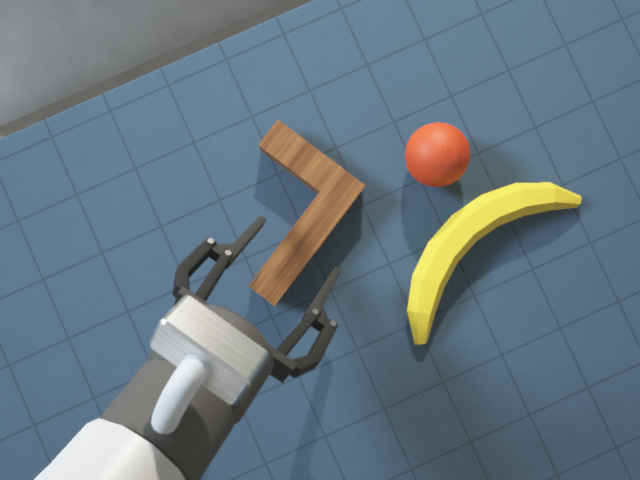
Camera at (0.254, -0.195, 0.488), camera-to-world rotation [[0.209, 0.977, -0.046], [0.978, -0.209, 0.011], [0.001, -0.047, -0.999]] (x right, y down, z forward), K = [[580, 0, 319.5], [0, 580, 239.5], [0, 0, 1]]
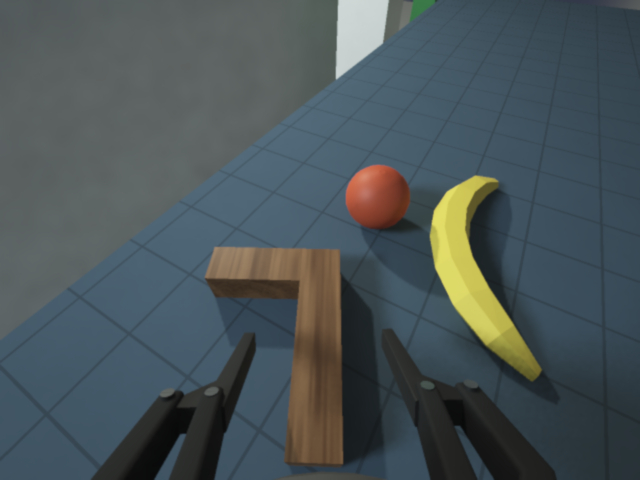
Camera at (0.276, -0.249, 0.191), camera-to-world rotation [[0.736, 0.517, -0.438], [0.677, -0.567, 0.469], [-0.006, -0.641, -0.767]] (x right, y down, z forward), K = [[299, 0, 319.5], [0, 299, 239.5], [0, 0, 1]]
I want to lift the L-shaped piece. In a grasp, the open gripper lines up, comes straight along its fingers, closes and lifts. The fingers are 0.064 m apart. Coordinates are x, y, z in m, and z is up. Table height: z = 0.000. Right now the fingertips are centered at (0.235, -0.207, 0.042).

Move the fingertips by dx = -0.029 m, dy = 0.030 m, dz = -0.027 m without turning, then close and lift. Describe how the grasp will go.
It's held firmly, and lifts cleanly.

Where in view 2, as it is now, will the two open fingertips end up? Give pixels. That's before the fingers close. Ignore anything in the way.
(269, 296) and (365, 293)

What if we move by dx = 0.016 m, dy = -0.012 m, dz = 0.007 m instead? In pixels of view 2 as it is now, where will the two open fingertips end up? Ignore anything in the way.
(254, 378) and (397, 374)

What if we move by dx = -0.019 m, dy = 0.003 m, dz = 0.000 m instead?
(237, 315) and (356, 312)

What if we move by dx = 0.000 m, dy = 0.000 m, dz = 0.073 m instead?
(216, 255) and (416, 250)

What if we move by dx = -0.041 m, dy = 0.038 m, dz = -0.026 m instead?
(267, 276) and (359, 274)
